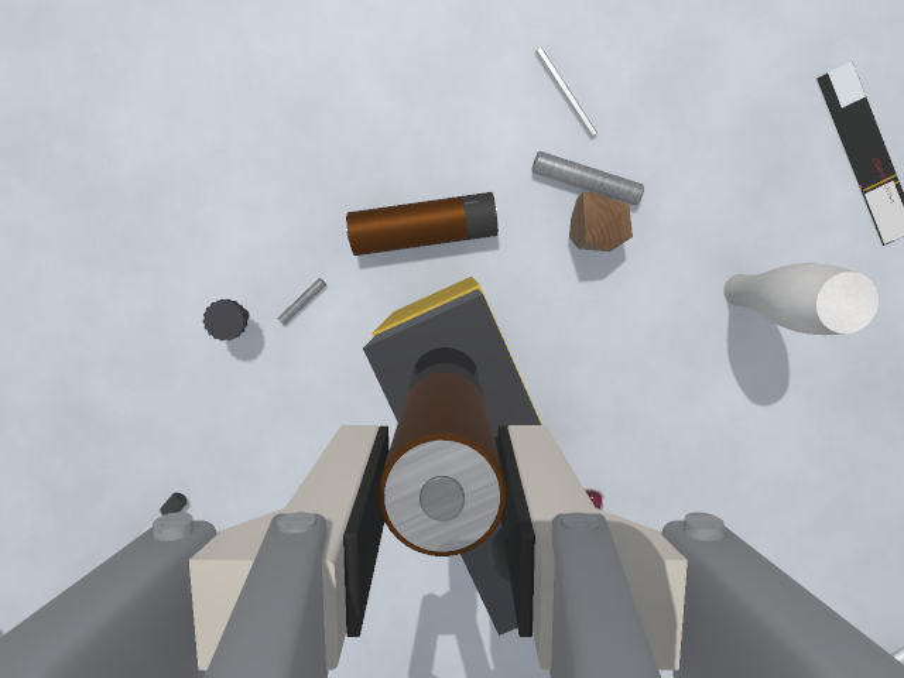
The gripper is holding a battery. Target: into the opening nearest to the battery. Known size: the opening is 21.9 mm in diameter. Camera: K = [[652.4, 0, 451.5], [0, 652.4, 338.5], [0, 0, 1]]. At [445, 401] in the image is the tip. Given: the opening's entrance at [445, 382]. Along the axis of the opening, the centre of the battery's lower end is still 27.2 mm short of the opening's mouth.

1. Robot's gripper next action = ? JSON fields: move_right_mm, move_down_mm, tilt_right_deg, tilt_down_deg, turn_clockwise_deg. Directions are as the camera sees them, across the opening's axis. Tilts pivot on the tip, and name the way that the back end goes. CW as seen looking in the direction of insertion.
{"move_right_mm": -0.2, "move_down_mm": 0.1, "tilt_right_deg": 0, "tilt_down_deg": 0, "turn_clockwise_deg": 0}
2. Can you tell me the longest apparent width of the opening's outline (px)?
70
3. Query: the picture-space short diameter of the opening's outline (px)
69
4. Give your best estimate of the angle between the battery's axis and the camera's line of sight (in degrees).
13
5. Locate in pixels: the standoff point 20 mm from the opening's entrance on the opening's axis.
[444, 396]
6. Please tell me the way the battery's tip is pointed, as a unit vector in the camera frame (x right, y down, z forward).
[0.00, -0.13, 0.99]
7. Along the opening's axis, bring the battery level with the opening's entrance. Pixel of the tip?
[445, 382]
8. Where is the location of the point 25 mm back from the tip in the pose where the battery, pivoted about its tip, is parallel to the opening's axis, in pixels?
[444, 425]
